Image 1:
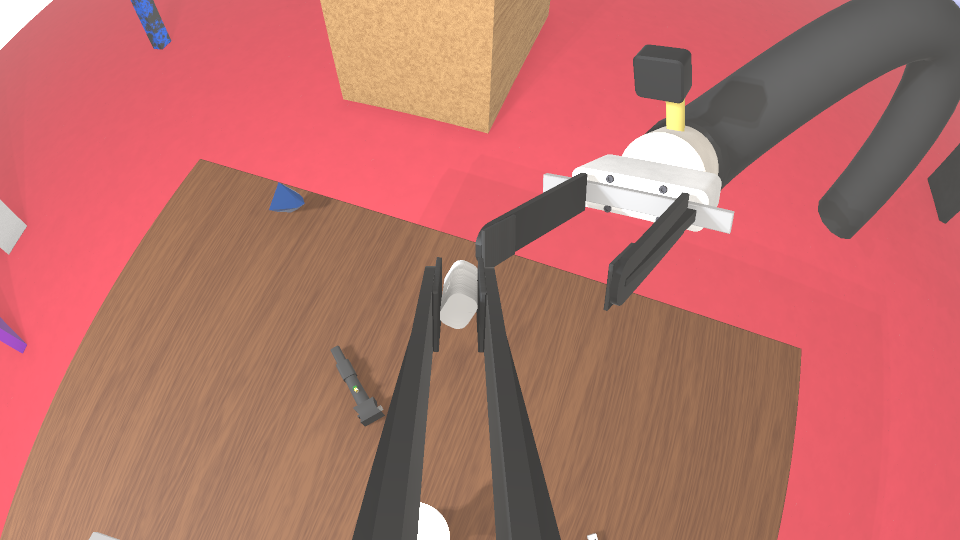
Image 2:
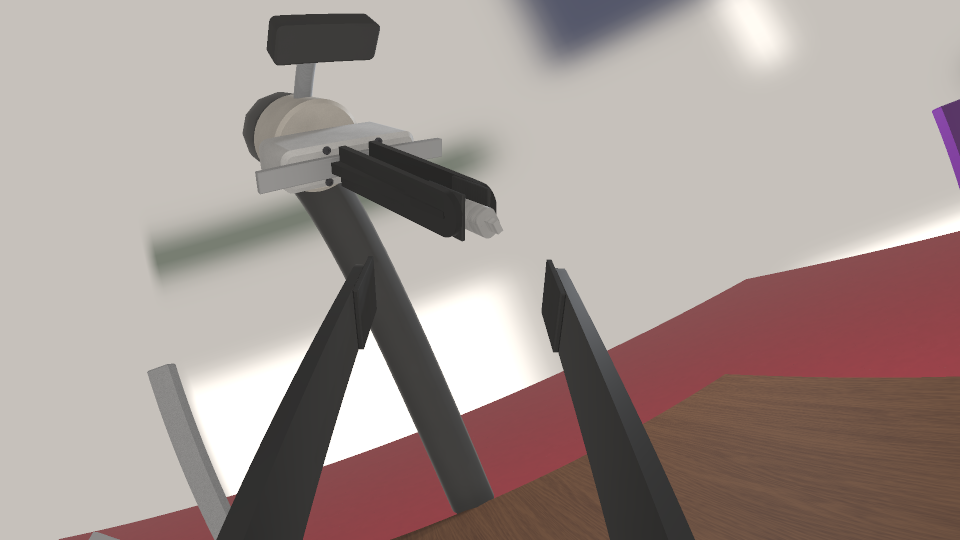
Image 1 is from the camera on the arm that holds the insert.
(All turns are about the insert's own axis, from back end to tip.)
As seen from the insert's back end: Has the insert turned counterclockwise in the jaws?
no
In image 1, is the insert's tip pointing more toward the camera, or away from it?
away
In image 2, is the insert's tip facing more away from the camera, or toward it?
toward
